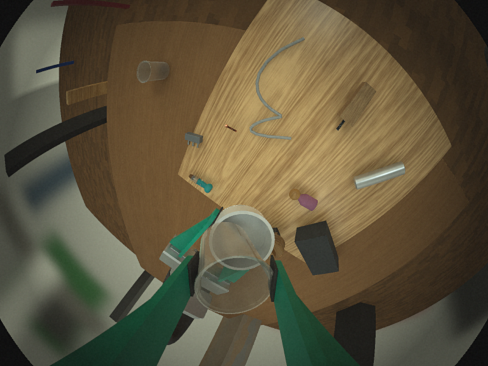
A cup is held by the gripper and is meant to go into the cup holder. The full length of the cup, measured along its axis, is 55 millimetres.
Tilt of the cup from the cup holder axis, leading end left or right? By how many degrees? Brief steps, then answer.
Leading end at (224, 244)
50 mm back along its center line: (234, 282)
If it were straight, that would be at (223, 279)
The difference has a component of 10.1 px right
At about 1.76 px/mm, that's 10.1 / 1.76 = 5.7 mm
Its tail end leans asin(5.7 / 50) = 7° that way, so its leading end points left
Answer: Left, 7 degrees
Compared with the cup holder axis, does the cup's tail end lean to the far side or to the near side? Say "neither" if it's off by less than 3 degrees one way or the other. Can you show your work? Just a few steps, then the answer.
If it were straight, the cup would be seen about 24° from end-on
It's seen about 29° from end-on
Its tail end leans 29 - 24 = 5° to the far side, so its leading end points to the near side
Answer: Far side
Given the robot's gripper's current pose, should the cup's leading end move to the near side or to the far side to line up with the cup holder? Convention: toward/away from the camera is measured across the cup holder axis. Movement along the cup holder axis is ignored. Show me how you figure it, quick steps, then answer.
Leading end at (224, 244), cup holder at (242, 242)
Gap along the axis ≈ 4.5 mm
Pushed straight in, it lands at (224, 241)
Its miss has a component of 2.1 px to the near side
Scale that way ≈ 1.06 px/mm
Offset = 2.1 / 1.06 = 2.0 mm
Answer: Far side
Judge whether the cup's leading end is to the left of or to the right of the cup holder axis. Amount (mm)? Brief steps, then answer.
Leading end at (224, 244), cup holder at (242, 242)
Gap along the axis ≈ 4.5 mm
Pushed straight in, it lands at (224, 241)
Its miss has a component of 17.2 px left
Scale that way ≈ 1.18 px/mm
Offset = 17.2 / 1.18 = 14.6 mm
Answer: Left, 14.6 mm
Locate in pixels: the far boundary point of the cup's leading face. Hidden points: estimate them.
(226, 263)
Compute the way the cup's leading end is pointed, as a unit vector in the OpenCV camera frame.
[-0.21, -0.14, 0.97]
